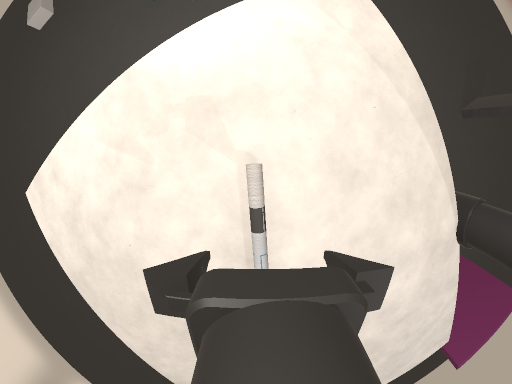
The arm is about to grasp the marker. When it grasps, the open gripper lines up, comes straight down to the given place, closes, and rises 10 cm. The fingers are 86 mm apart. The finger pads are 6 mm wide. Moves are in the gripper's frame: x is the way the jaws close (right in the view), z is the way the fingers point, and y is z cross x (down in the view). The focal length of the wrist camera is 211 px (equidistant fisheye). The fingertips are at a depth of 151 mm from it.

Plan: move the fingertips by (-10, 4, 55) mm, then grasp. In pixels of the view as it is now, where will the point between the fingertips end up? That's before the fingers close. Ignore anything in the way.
(255, 233)

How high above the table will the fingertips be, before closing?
22 mm

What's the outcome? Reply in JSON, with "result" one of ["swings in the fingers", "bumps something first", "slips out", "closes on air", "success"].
{"result": "closes on air"}
